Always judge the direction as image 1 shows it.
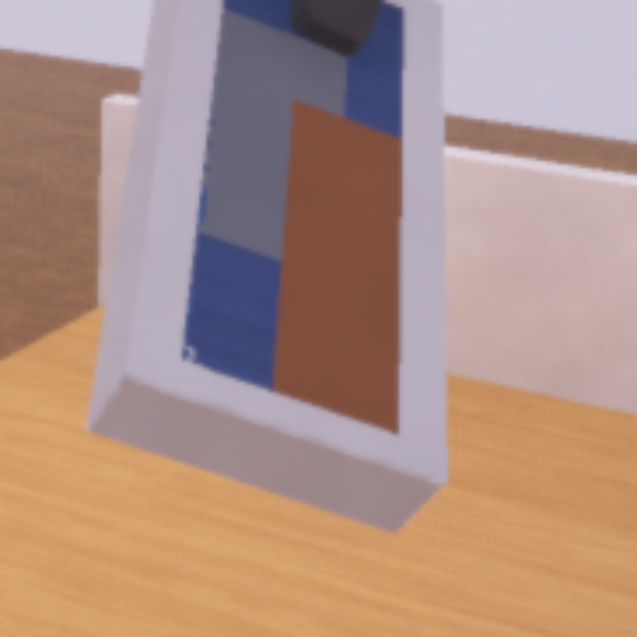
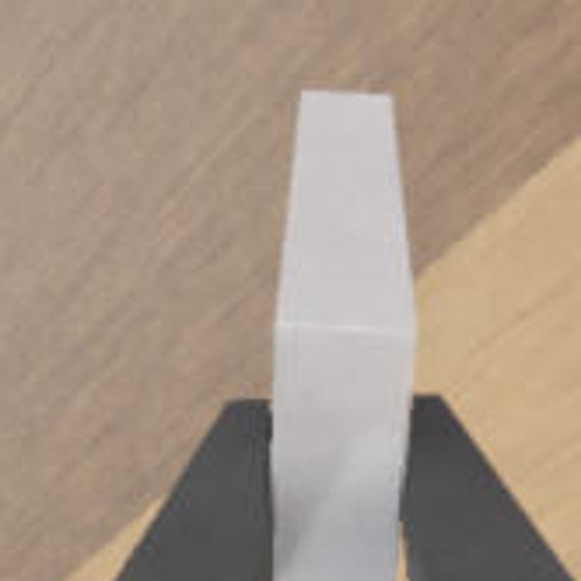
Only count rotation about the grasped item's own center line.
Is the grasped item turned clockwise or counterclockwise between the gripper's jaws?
Counterclockwise

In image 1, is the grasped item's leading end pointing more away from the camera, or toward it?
Toward

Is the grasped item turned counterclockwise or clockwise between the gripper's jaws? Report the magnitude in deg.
Counterclockwise, 4.1 deg
